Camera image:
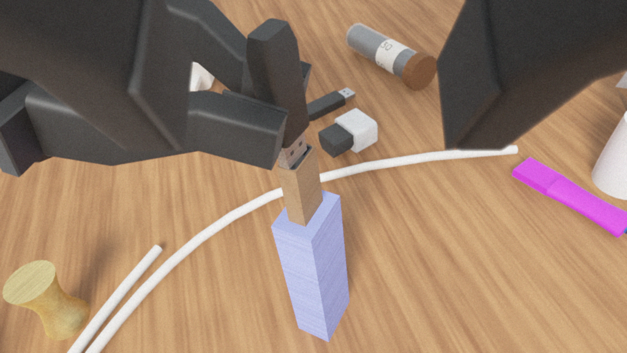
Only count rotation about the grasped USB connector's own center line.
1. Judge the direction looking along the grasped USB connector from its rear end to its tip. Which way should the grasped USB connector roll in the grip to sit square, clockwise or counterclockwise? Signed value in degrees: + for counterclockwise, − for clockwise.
18.2
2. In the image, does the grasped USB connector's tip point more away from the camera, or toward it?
away
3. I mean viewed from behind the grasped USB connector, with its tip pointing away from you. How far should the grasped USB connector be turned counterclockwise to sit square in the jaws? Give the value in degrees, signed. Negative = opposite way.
18.2
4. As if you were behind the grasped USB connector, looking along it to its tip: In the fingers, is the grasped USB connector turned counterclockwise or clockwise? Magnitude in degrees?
clockwise, 18.2 deg
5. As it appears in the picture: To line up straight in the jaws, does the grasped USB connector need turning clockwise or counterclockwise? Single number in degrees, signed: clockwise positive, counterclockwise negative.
-18.2
